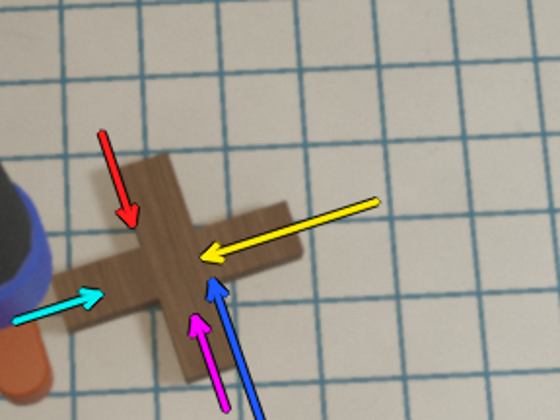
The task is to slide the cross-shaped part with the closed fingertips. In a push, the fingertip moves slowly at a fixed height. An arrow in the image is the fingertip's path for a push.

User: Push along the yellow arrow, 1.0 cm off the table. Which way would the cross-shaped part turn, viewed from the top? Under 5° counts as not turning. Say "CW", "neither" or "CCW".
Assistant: neither
